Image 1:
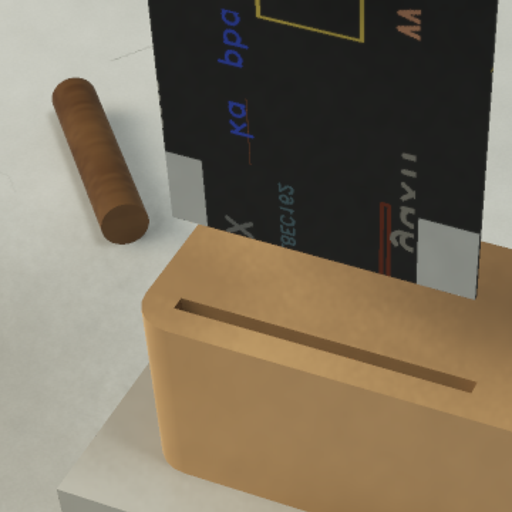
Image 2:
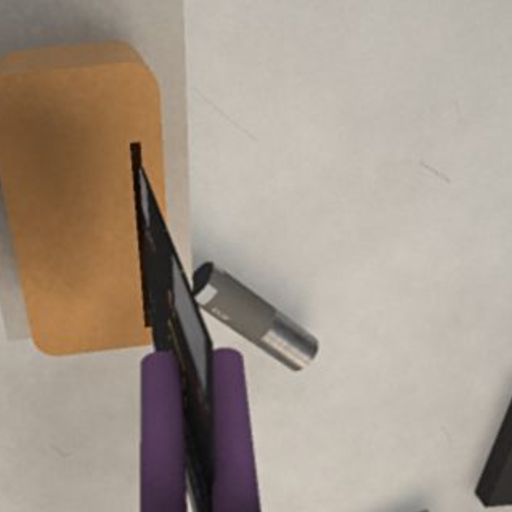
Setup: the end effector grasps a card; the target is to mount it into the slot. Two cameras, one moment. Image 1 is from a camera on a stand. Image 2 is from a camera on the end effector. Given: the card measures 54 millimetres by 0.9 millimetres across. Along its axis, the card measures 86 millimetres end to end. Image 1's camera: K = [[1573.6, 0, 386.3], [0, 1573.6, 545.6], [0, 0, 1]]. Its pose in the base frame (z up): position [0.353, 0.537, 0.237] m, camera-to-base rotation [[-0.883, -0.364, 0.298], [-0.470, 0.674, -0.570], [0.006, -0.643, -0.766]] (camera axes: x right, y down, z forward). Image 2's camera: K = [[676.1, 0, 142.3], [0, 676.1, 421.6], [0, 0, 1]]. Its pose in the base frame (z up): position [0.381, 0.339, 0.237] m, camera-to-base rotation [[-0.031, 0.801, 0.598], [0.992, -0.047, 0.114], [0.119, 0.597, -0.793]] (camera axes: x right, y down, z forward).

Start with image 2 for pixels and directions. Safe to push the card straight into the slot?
Yes. It's lined up and straight, so slide it straight in.
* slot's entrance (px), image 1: (322, 344)
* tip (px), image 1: (321, 256)
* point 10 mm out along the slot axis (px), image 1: (320, 300)
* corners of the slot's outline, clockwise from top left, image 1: (181, 298), (477, 382), (471, 393), (173, 308)
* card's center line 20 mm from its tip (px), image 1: (318, 155)
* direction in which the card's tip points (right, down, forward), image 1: [-0.01, 0.64, 0.77]
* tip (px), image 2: (148, 270)
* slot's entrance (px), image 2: (142, 242)
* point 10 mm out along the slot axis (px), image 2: (147, 256)
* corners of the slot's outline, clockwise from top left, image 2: (129, 142), (140, 141), (153, 326), (144, 327)
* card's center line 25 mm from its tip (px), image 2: (161, 313)
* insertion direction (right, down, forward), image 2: [-0.12, -0.60, 0.79]
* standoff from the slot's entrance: 18.9 mm
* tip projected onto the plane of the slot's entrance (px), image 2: (140, 242)
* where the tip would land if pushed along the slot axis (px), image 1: (323, 342)
